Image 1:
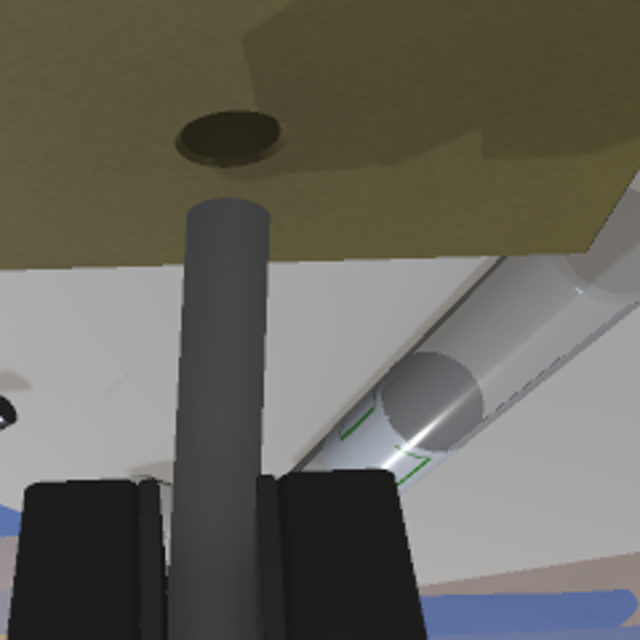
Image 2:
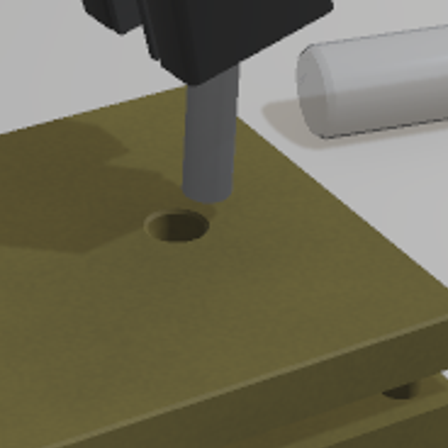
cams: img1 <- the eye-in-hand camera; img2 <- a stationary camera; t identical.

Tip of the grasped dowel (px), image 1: (228, 217)
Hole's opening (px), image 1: (231, 139)
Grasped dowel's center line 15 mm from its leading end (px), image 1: (219, 429)
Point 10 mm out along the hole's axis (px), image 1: (237, 281)
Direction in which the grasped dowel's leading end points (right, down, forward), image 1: [0.07, -0.96, 0.26]
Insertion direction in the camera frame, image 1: [0.00, -0.96, 0.27]
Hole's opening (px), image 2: (176, 225)
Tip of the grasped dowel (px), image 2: (206, 189)
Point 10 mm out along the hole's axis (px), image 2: (176, 146)
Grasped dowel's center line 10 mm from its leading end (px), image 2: (211, 112)
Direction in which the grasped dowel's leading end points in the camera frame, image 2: [-0.11, 0.79, 0.61]
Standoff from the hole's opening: 3.6 mm
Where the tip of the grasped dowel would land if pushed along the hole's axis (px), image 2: (206, 216)
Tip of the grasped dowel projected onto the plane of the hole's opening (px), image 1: (226, 168)
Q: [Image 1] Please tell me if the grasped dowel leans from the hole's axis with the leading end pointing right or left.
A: Right
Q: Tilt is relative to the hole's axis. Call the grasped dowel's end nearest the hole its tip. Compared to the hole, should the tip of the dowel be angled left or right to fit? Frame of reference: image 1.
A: Left.
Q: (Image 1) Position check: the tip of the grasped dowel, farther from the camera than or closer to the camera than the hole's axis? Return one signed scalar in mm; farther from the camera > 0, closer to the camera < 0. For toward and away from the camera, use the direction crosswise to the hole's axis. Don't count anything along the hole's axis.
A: 3.8
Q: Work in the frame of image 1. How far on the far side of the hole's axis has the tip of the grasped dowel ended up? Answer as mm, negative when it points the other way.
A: 3.8
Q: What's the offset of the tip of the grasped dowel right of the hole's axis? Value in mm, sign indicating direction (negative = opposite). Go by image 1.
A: -0.4
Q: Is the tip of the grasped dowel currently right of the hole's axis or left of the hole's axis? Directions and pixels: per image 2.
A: Right
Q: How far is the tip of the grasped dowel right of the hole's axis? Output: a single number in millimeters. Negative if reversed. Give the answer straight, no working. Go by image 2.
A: 3.4
